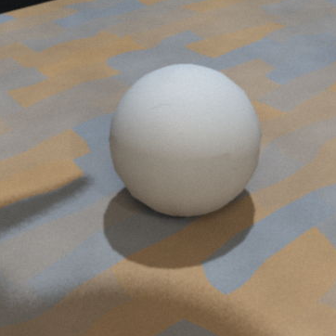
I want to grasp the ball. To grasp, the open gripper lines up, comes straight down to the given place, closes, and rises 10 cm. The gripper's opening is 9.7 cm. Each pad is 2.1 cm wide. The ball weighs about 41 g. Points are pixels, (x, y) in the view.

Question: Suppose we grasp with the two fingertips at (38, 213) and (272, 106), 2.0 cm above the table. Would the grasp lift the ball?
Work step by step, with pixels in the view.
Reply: Way in: clear.
The fingers overlap it by 3.0 cm from their tips.
Width at the pads: 5.0 cm
Once gripped, the pads press on it head-on.
Weight: about 41 g
Center of mass: (186, 140), 0.3 cm horizontally from the middle of where it's gripped
The pads can hold that.
Answer: Yes.
